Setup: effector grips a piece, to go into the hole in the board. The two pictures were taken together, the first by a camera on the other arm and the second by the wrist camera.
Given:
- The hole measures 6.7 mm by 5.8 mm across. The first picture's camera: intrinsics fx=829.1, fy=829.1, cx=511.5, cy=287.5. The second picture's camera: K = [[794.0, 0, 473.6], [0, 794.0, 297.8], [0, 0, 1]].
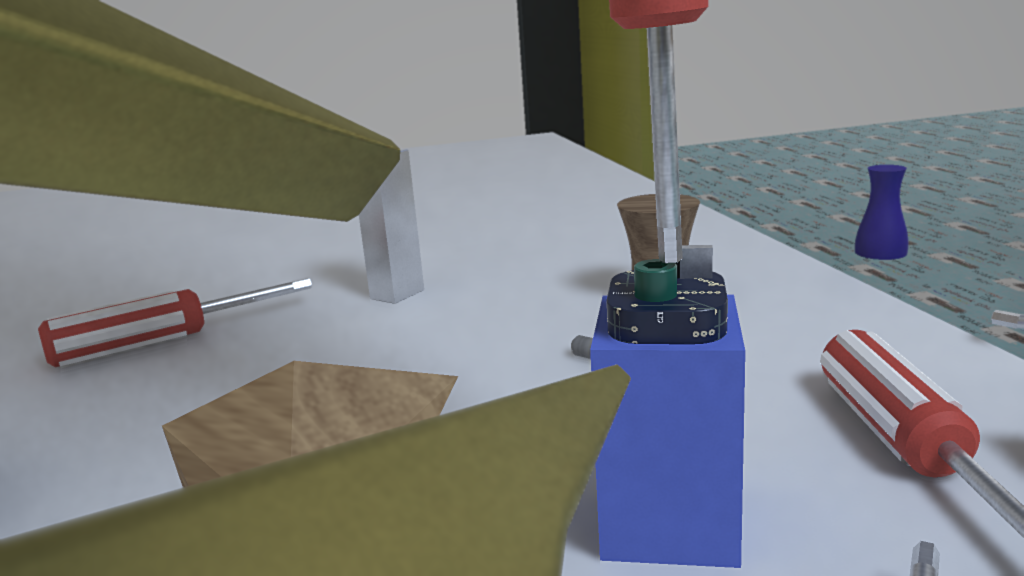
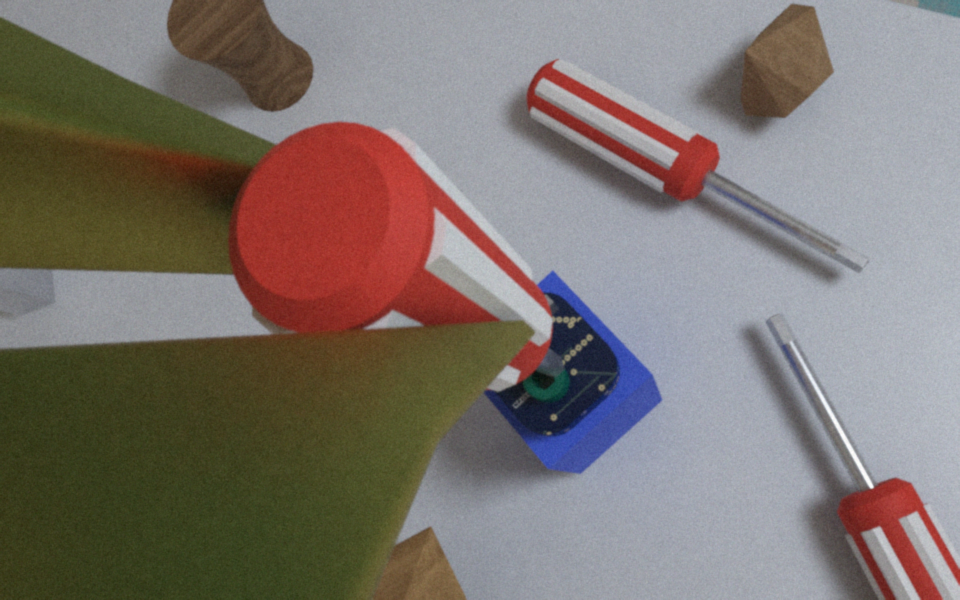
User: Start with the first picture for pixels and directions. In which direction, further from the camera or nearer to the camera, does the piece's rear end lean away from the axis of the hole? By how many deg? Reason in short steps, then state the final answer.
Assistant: If it were straight, the piece would be seen about 72° from end-on
It's seen about 72° from end-on
Its rear end leans 72 - 72 = 0°
=> 0°
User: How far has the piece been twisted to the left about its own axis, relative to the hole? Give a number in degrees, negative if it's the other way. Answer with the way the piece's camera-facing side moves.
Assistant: -3
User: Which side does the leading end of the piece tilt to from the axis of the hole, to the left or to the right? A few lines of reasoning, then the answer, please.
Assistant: Leading end at [670, 260]
50 mm back along its center line: [661, 68]
If it were straight, that would be at [668, 67]
The difference has a component of 7.0 px to the left
At about 4.12 px/mm, that's 7.0 / 4.12 = 1.7 mm
Its rear end leans asin(1.7 / 50) = 2° that way, so its leading end points to the right
=> right
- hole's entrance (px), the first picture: [655, 265]
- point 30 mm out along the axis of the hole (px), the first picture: [653, 153]
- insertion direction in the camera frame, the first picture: [0.07, 0.94, 0.32]
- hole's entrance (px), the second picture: [543, 377]
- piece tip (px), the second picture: [553, 366]
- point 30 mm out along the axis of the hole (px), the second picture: [519, 359]
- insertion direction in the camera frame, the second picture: [0.26, 0.23, 0.94]
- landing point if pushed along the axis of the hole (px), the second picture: [554, 366]
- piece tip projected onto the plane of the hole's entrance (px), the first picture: [670, 264]
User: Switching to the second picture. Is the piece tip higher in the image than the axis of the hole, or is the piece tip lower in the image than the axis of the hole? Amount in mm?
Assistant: 2.8 mm higher
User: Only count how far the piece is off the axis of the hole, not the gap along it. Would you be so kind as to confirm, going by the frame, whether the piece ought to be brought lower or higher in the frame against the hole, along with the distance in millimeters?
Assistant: Lower, 2.8 mm
